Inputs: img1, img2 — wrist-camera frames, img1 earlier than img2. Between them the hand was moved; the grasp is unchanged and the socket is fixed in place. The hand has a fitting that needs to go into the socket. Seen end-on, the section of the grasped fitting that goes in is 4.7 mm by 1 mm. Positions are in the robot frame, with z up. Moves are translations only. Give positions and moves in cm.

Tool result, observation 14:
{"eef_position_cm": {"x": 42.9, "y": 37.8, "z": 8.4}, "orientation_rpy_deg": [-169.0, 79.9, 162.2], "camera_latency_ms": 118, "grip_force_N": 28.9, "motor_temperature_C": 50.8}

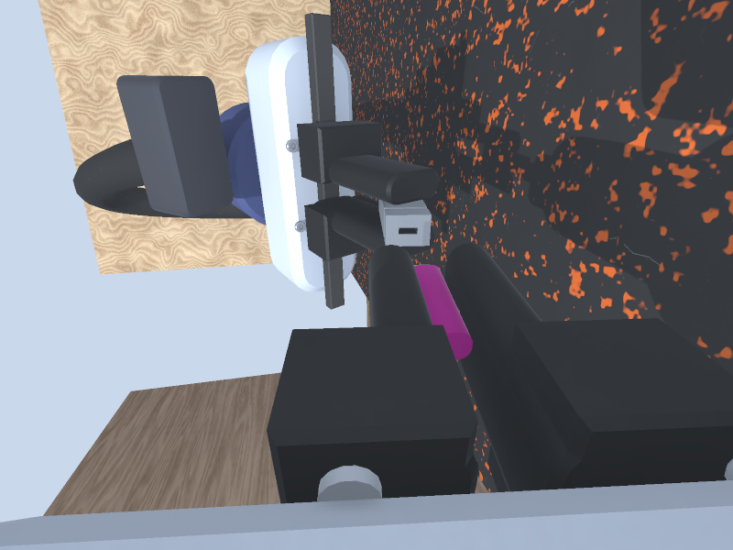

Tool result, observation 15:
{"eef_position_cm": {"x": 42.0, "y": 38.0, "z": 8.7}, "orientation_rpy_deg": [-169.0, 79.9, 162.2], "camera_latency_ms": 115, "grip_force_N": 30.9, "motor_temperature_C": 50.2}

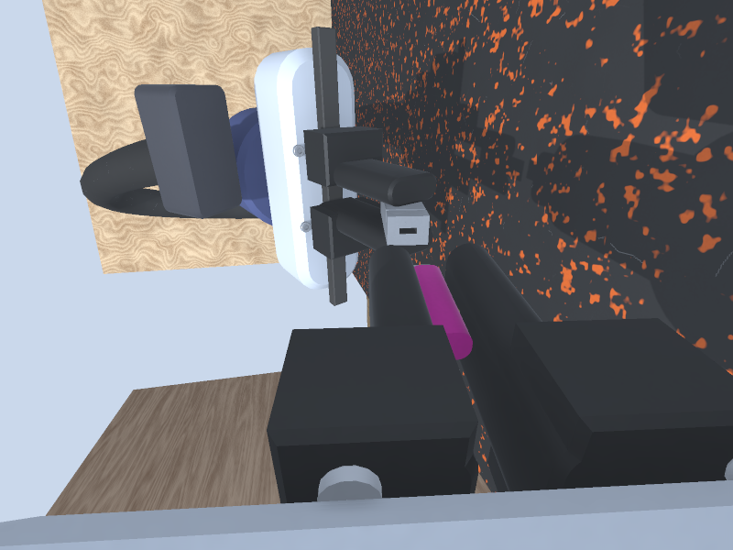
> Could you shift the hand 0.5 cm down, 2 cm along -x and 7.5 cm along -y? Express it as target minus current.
{"x": -2.0, "y": -7.5, "z": -0.5}
